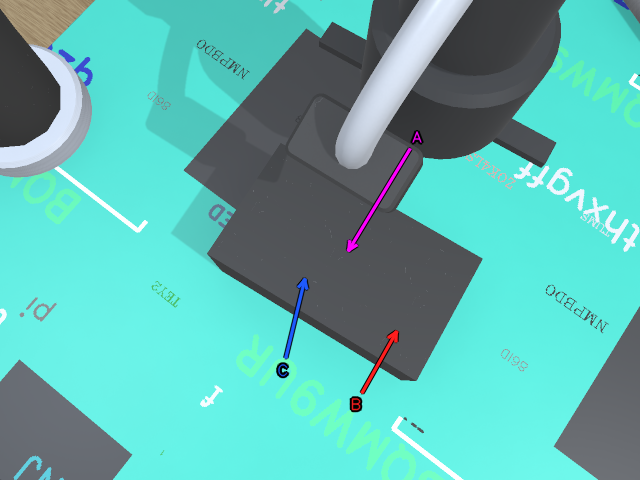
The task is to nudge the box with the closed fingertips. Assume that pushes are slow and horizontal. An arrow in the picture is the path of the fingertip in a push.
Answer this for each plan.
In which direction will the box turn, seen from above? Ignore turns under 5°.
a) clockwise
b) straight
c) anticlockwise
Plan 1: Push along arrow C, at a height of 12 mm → a
